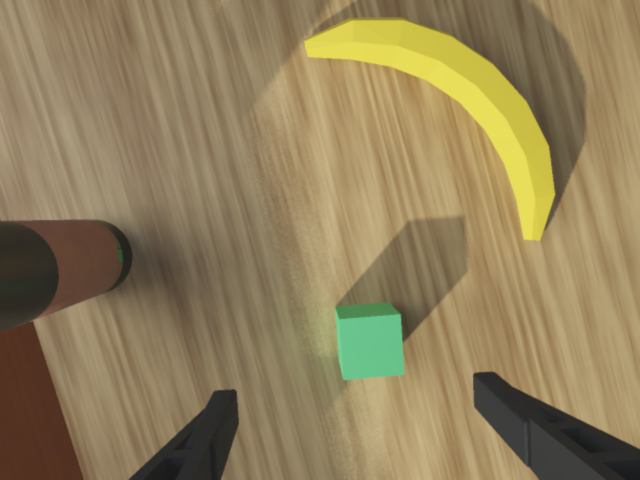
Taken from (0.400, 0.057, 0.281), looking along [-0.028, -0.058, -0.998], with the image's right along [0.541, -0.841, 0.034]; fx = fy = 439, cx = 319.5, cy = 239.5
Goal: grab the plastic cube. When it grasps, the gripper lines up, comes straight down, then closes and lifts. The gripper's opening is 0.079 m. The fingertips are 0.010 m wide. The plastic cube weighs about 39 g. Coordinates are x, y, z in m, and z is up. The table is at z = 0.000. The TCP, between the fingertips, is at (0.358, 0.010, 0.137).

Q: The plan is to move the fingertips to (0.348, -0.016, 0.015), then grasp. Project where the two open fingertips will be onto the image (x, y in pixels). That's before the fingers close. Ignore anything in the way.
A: (296, 355) and (423, 346)

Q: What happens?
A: It's held firmly, and lifts cleanly.

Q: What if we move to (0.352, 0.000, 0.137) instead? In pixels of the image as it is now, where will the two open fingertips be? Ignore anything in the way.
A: (254, 436) and (487, 419)

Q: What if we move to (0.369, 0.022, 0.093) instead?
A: (243, 325) and (425, 314)
